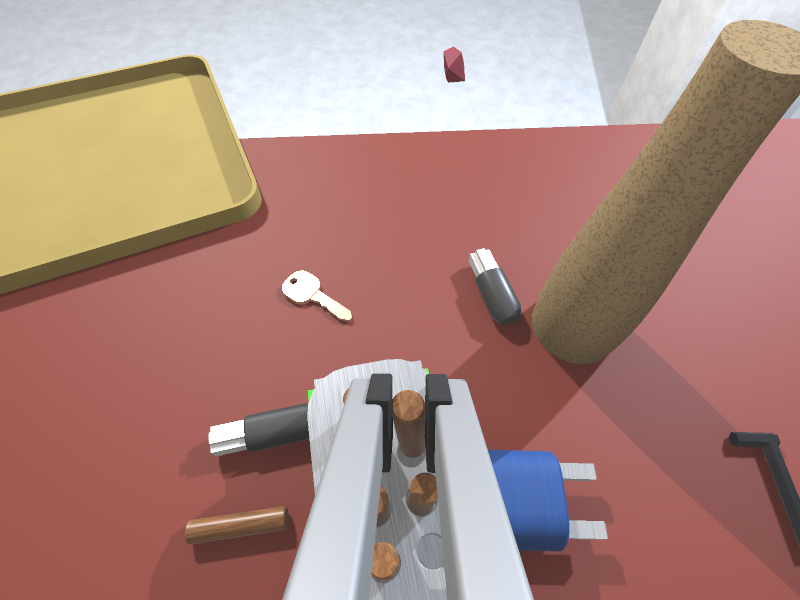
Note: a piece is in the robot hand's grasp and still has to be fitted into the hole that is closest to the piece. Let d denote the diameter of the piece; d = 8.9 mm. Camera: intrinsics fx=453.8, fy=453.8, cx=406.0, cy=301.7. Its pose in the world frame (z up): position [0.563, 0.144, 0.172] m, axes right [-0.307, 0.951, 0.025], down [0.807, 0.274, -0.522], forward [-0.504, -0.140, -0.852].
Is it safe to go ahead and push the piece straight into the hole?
No. Swing the piece's top 3.8° right, pivoting on its bottom. Then guide it straight in.

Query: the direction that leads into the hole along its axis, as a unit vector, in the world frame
[0.00, 0.00, -1.00]

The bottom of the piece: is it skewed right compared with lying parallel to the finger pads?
yes

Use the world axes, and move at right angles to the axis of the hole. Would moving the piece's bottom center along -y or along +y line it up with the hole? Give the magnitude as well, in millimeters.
0 mm

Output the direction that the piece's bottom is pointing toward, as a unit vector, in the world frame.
[-0.02, 0.06, -1.00]

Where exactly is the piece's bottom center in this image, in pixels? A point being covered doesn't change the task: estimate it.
(412, 444)

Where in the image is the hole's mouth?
(411, 452)

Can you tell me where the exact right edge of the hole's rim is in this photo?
(425, 452)

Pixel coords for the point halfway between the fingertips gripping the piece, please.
(408, 406)

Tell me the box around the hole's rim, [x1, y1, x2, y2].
[397, 438, 425, 467]

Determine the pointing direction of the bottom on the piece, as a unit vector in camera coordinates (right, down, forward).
[0.04, 0.52, 0.85]

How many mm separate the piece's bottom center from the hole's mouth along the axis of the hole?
Unclear from nearly end-on: about 0 to 16 mm. A side view would help.

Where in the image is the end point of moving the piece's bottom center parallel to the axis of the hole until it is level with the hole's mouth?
(411, 451)

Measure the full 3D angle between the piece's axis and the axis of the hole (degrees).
3.8
